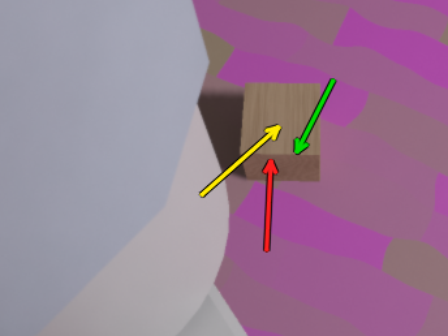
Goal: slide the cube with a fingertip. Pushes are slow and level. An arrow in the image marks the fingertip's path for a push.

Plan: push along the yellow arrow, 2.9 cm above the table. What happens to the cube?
It slides along with almost no turn.
